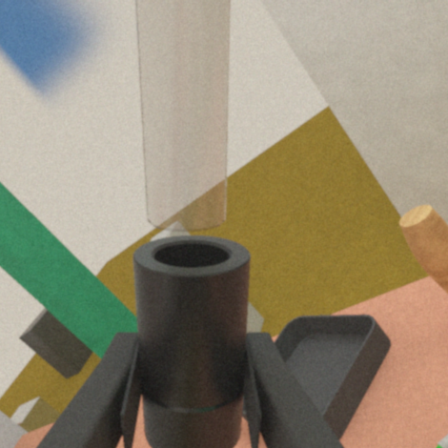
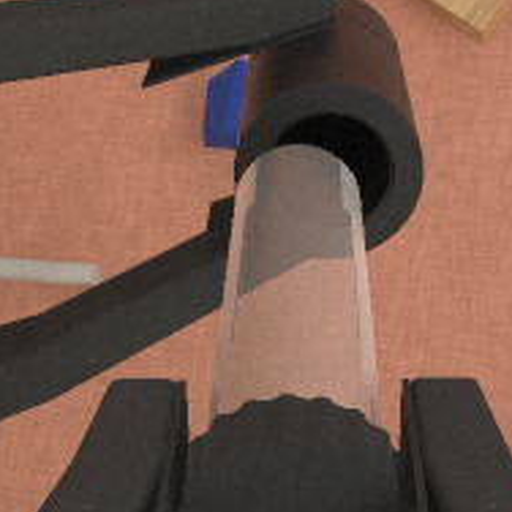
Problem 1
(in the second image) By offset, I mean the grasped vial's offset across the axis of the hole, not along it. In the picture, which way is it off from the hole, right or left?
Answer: left
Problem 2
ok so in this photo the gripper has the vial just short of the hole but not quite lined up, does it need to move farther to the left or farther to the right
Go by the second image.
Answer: farther to the right
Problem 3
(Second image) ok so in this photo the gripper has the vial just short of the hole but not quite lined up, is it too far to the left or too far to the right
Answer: too far to the left
